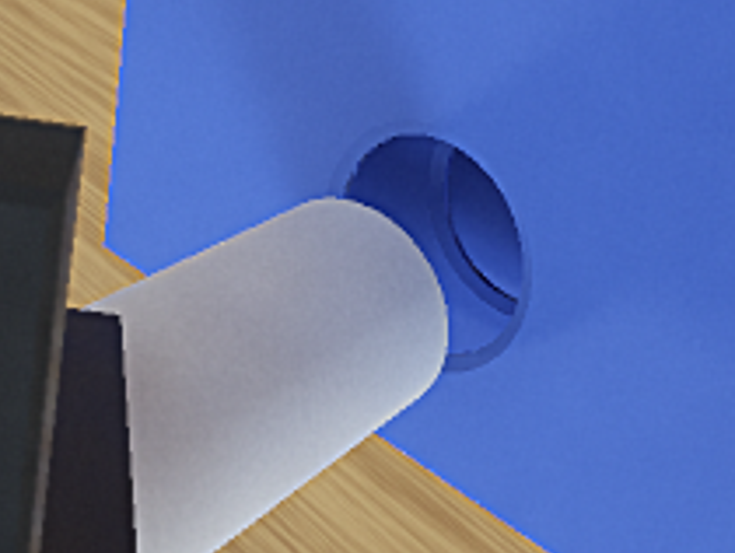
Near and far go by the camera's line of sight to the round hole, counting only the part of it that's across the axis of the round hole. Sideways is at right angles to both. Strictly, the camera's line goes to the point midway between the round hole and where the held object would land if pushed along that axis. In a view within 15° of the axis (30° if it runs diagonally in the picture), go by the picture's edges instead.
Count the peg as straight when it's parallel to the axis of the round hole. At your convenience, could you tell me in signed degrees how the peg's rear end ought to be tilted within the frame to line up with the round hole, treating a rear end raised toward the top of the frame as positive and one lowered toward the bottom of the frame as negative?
+6°
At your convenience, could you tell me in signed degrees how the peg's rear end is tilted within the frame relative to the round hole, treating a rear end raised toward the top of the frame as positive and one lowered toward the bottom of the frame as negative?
-6°
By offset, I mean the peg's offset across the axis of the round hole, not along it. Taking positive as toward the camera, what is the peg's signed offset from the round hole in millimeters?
-3 mm
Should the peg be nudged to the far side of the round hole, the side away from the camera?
No
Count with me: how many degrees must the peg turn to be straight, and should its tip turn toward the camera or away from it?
6 degrees, toward the camera.
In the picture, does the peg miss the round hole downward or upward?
It misses downward in the picture.
